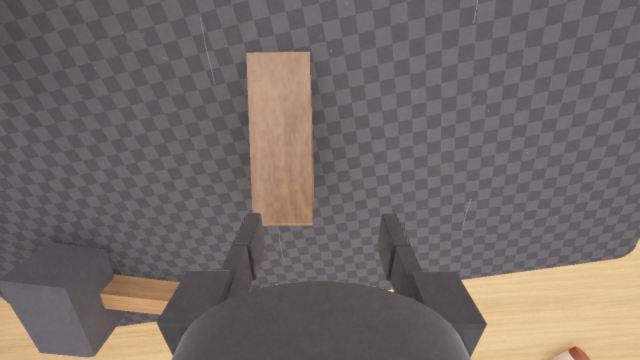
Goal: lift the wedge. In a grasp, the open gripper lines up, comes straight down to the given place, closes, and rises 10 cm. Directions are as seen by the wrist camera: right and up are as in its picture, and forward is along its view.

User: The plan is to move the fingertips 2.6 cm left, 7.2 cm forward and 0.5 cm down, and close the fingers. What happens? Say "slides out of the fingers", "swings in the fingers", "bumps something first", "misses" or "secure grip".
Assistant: misses

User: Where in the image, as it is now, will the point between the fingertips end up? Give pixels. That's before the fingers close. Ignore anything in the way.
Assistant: [289, 219]

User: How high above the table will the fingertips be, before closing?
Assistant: 1.2 cm

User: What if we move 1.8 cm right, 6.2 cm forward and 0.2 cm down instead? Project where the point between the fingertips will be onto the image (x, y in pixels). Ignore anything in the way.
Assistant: [343, 217]

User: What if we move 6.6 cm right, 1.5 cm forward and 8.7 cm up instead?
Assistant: [431, 80]

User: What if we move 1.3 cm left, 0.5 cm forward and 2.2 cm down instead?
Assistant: [297, 269]

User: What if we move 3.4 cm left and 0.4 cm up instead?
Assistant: [257, 223]
